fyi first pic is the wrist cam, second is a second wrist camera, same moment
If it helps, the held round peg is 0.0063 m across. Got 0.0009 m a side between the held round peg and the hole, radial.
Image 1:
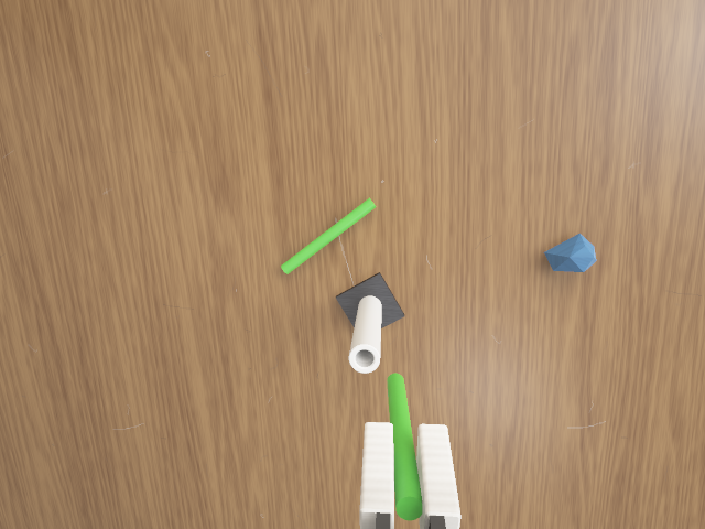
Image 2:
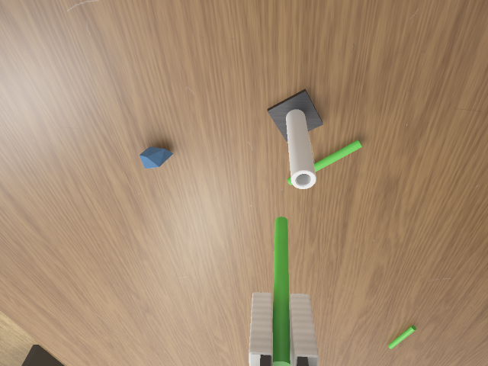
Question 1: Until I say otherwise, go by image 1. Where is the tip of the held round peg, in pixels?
(395, 381)
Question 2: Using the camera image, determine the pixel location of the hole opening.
(364, 359)
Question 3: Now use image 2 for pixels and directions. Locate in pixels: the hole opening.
(303, 180)
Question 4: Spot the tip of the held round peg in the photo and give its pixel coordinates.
(281, 220)
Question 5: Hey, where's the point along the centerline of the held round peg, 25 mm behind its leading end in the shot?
(281, 265)
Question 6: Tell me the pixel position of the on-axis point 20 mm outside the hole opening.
(307, 206)
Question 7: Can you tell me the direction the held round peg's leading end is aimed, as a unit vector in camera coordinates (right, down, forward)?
[0.09, -0.67, 0.73]
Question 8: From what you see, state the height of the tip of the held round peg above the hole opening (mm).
26.2
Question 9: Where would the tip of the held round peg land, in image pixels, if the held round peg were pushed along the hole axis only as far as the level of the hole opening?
(280, 185)
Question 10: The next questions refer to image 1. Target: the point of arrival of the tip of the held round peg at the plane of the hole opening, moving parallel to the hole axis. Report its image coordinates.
(394, 351)
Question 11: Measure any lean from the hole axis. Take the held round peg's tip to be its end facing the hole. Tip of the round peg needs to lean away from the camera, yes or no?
No
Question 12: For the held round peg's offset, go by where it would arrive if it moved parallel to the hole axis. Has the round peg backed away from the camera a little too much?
No
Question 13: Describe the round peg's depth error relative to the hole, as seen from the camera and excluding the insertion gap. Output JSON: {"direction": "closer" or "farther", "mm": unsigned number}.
{"direction": "closer", "mm": 4.5}
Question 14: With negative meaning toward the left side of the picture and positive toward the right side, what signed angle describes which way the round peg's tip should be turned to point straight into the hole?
+2°
